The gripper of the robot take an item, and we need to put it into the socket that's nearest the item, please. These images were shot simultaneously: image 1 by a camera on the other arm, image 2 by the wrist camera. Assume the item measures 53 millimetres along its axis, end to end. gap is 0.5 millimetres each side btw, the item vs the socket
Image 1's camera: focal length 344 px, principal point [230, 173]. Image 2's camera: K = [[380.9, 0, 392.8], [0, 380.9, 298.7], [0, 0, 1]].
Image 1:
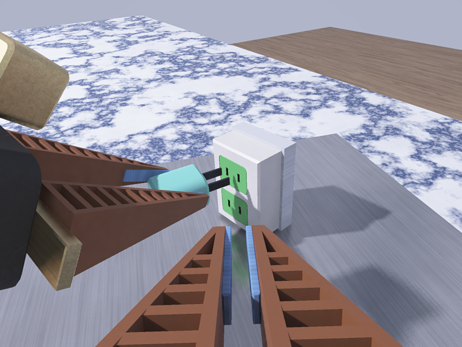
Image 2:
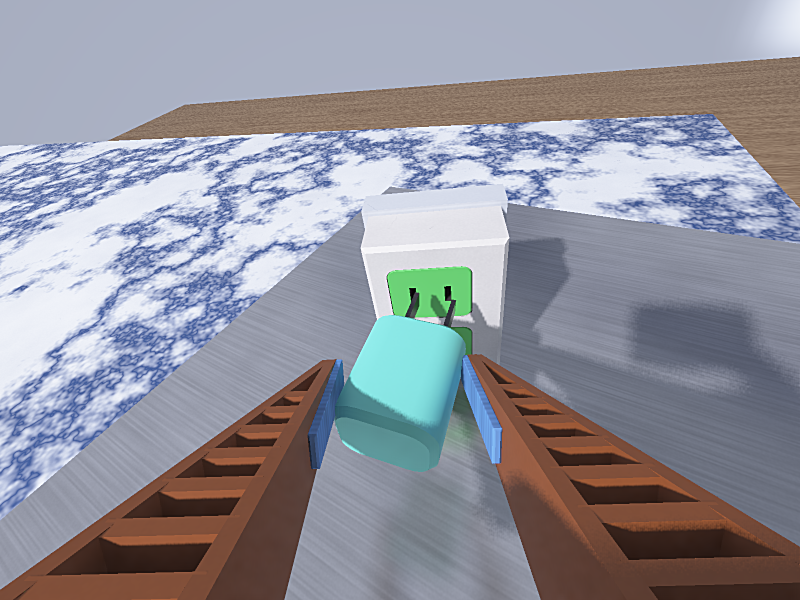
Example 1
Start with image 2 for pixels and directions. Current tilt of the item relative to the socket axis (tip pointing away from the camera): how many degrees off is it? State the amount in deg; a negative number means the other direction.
-3
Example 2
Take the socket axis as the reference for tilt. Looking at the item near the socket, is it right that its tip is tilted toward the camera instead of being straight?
Yes
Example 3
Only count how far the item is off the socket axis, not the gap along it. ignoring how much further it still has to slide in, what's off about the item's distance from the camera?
it's too close
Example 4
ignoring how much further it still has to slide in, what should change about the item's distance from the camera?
make it farther
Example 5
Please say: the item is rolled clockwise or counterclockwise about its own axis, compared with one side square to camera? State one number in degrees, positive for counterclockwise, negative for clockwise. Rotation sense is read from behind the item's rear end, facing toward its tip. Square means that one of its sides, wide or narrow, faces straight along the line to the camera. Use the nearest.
+12
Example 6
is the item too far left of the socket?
no
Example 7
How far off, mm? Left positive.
-2 mm
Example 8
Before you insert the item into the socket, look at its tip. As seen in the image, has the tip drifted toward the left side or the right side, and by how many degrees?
The right side, 15 degrees
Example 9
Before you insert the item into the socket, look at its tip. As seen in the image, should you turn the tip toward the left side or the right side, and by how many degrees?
The left side, 15 degrees
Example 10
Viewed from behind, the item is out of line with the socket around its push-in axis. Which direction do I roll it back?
Counterclockwise
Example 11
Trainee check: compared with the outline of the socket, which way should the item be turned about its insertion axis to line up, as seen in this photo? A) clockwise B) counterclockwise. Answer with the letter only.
B
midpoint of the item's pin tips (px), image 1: [225, 175]
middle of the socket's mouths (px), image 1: [232, 174]
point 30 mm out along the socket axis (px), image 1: [200, 191]
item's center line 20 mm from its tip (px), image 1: [200, 184]
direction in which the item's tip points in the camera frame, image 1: [0.89, -0.30, 0.34]
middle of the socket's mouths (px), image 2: [430, 294]
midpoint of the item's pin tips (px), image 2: [435, 301]
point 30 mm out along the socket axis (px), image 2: [430, 358]
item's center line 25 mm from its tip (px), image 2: [414, 358]
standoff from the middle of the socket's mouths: 0.9 cm
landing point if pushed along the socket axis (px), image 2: [435, 285]
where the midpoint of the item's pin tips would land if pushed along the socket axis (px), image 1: [234, 171]
